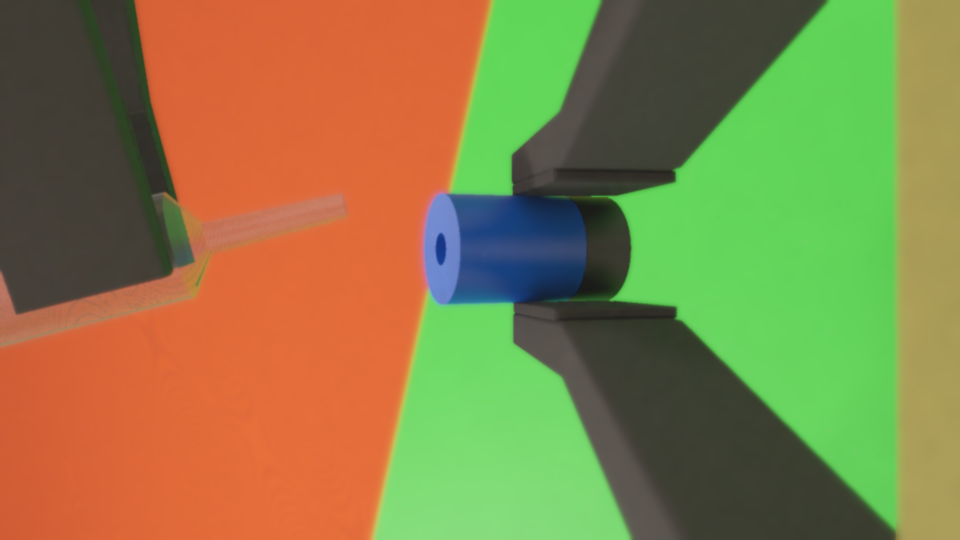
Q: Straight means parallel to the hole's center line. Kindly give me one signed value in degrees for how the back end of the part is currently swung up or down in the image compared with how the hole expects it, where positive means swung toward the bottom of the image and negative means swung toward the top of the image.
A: +15°

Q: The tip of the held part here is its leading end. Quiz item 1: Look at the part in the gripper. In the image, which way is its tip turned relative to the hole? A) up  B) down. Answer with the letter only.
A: A

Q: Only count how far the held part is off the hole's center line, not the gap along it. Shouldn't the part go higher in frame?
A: No

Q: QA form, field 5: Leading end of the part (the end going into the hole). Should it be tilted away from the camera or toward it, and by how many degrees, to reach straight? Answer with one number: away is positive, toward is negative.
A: 10°

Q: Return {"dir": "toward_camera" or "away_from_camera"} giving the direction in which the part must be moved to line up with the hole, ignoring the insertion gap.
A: {"dir": "away_from_camera"}

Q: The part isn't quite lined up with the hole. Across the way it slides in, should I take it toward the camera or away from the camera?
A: away

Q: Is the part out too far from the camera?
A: No
